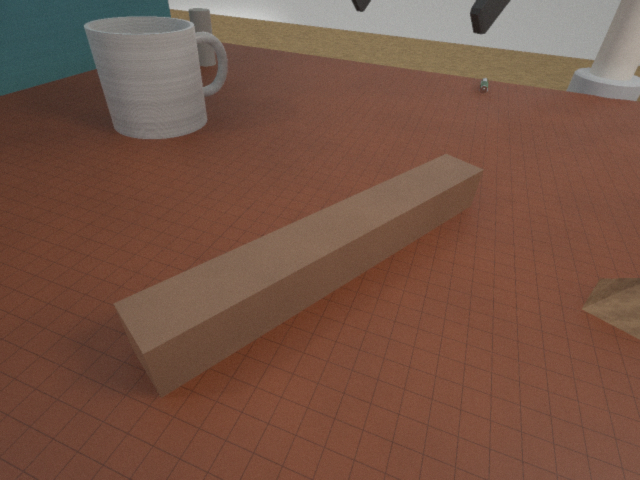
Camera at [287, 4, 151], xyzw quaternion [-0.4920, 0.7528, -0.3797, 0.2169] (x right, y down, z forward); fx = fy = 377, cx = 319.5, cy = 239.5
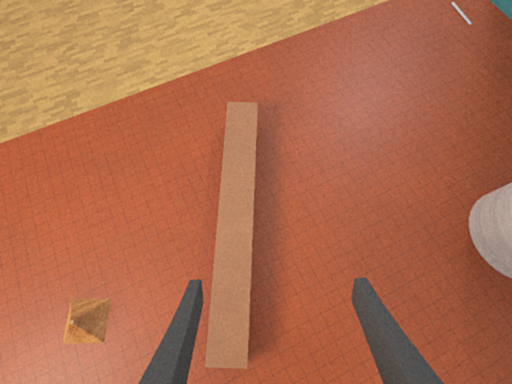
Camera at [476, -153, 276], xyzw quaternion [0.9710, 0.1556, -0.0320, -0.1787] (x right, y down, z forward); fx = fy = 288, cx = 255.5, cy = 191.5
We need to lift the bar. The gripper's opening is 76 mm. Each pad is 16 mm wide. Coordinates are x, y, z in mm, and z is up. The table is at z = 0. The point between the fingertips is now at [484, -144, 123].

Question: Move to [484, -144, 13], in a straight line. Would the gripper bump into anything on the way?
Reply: Yes.
